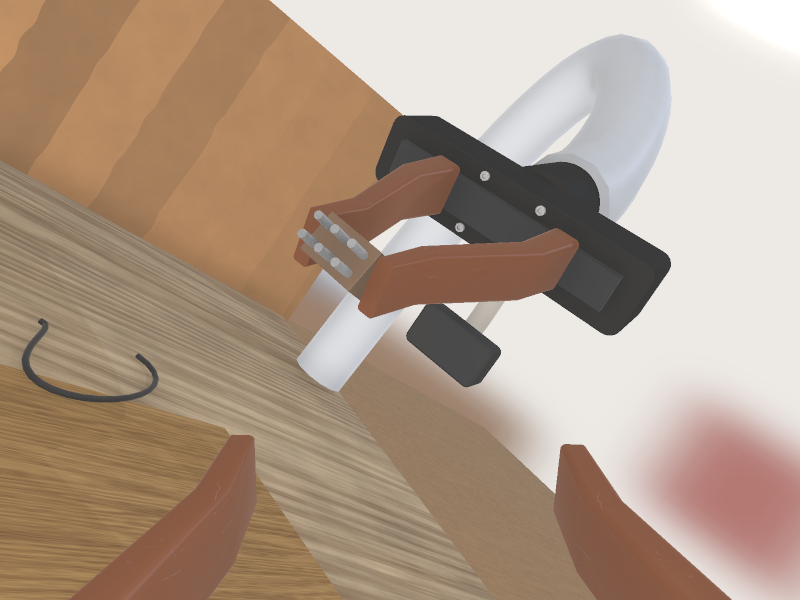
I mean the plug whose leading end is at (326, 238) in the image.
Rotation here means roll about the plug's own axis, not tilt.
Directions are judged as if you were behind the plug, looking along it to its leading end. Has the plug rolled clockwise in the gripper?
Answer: No

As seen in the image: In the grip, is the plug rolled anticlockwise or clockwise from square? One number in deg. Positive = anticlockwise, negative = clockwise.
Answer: -3
